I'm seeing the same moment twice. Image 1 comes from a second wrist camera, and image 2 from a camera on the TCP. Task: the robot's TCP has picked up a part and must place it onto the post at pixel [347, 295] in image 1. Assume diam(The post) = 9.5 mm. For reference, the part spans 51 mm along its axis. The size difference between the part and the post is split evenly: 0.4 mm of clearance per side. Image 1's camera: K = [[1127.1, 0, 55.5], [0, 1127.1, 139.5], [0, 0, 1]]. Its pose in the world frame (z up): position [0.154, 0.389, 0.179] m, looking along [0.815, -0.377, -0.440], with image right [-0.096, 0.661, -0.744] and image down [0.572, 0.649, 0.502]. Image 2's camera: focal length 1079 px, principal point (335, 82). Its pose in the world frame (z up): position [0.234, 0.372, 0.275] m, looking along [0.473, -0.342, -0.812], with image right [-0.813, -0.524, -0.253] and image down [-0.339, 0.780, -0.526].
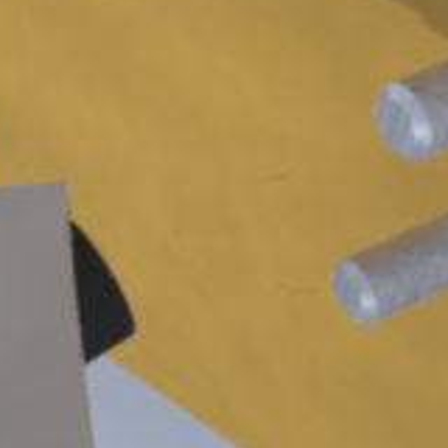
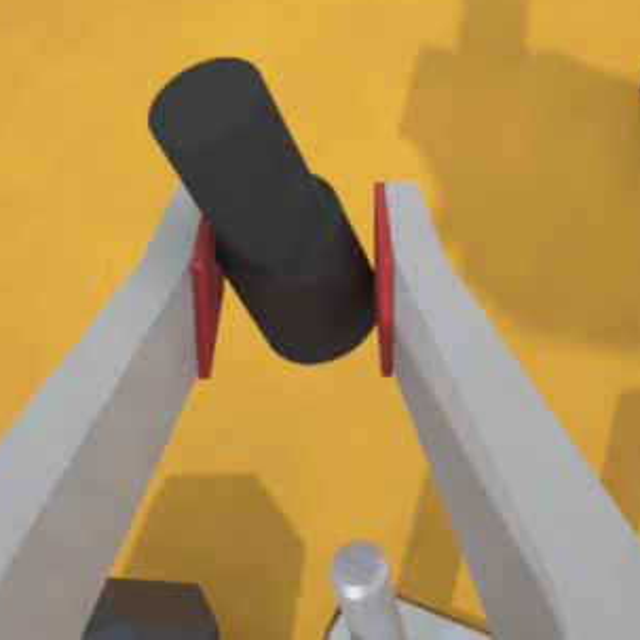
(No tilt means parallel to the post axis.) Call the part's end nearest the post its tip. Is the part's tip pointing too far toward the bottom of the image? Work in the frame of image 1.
No
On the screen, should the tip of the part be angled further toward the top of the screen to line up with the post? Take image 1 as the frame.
No
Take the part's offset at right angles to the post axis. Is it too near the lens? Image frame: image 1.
No
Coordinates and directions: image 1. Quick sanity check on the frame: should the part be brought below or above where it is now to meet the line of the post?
Below
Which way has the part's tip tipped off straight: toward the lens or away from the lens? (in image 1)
Toward the lens, by 5°.
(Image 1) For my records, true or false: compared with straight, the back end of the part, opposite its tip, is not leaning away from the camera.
False
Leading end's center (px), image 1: (98, 275)
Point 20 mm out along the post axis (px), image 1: (219, 353)
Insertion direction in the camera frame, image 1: [0.90, -0.34, 0.28]
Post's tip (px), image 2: (357, 565)
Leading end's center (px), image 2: (322, 309)
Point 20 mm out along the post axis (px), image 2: (340, 505)
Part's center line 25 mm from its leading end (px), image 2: (270, 217)
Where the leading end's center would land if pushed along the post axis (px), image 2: (341, 384)
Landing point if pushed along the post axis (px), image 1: (224, 222)
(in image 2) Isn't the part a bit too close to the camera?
No
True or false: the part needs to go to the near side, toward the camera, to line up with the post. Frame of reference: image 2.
True
